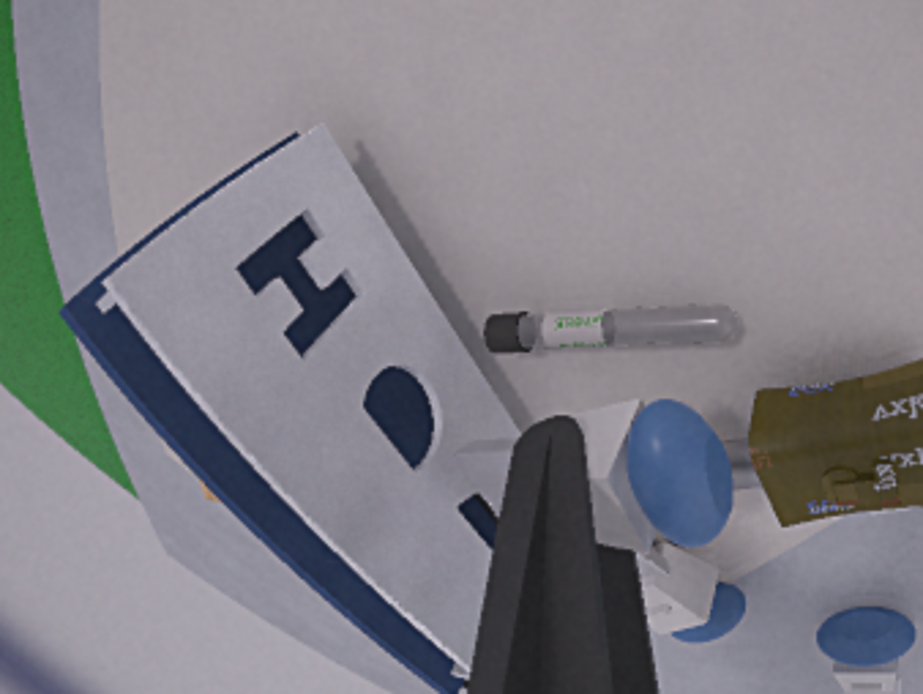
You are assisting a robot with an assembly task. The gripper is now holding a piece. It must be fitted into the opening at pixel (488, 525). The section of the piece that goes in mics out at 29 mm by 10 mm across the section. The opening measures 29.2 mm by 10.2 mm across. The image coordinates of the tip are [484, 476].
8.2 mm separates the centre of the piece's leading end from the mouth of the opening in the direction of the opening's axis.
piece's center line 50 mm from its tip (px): [642, 477]
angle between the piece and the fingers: 67°
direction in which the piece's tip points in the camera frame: [-0.84, 0.04, 0.54]
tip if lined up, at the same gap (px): [509, 525]
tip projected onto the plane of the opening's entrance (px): [463, 477]
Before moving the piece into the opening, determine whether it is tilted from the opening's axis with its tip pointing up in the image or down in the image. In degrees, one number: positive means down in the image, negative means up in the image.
-3
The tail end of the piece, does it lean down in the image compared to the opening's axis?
yes
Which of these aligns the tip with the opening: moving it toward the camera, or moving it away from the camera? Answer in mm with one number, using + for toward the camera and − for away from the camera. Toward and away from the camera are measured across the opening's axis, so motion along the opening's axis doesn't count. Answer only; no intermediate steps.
-11.0
